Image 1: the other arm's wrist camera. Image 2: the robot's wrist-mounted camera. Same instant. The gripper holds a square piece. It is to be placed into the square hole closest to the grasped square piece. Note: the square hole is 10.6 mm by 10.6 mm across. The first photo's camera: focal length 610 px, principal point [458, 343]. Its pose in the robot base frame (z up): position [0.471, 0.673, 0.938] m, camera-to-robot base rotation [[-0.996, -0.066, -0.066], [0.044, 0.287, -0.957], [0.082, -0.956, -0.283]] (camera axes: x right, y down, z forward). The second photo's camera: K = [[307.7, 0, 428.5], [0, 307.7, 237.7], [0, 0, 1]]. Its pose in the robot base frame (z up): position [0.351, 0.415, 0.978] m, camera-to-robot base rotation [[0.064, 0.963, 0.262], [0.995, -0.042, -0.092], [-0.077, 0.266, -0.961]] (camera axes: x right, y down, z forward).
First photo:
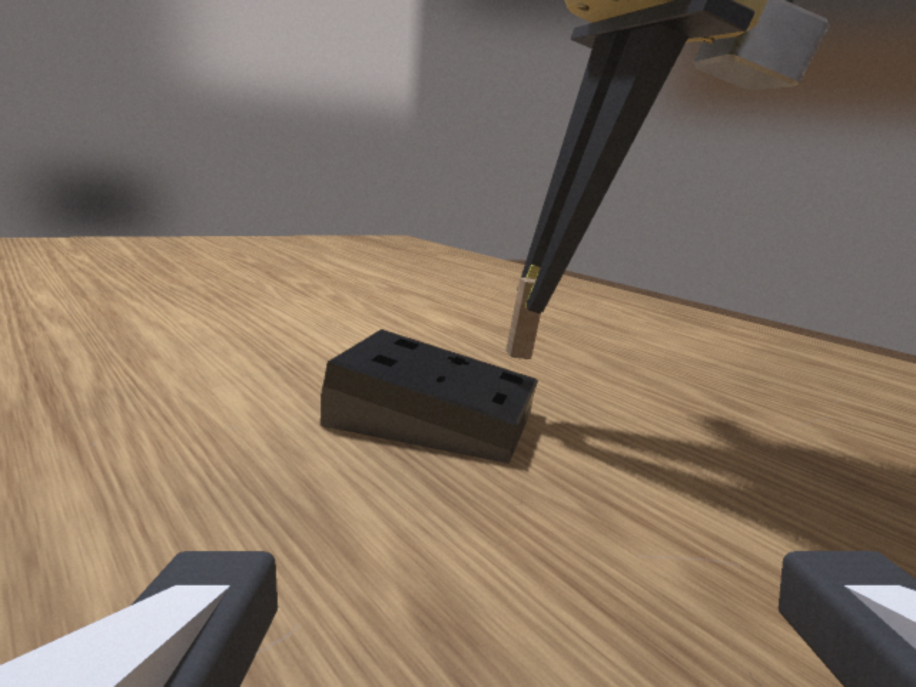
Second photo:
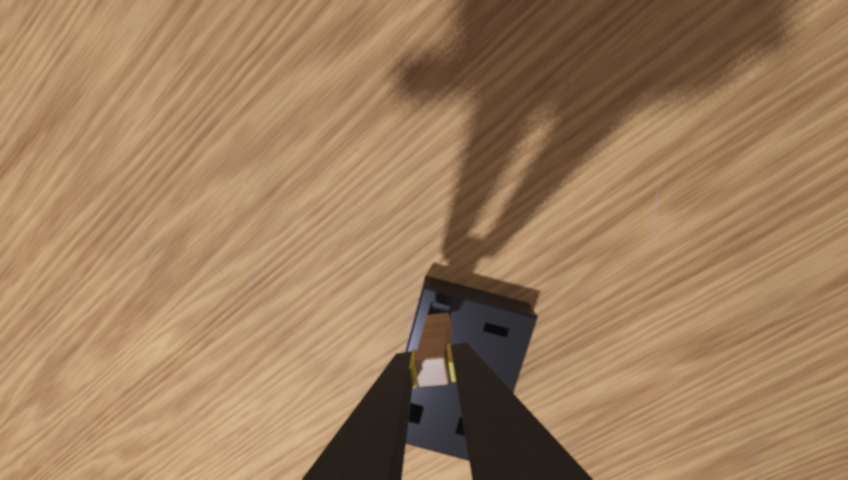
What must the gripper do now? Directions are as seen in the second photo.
Swing the square piece's tail end 4 degrees right and 4 degrees toward the camera, pivoting on its tip. Turn it 24 degrees clockwise, as seen from its tail end. Then guide it straight in.
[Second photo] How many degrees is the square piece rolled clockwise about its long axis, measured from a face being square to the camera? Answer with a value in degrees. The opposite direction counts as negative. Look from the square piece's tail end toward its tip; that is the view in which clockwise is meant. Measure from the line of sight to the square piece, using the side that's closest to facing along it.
-18
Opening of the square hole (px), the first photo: [511, 378]
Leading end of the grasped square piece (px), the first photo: [518, 355]
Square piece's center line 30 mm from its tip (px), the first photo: [530, 292]
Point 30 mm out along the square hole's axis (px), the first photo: [528, 318]
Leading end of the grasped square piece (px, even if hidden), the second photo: [439, 324]
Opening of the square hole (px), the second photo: [439, 314]
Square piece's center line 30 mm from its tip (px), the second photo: [432, 363]
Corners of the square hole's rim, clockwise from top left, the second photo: [431, 301], [452, 307], [446, 327], [425, 322]
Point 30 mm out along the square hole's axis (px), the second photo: [438, 343]
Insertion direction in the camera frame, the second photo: [0.04, -0.12, 0.99]
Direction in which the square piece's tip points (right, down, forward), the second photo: [0.11, -0.18, 0.98]
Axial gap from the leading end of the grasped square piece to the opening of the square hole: 1.2 cm
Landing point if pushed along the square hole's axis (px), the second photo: [439, 314]
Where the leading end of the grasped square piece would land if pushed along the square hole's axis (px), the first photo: [511, 378]
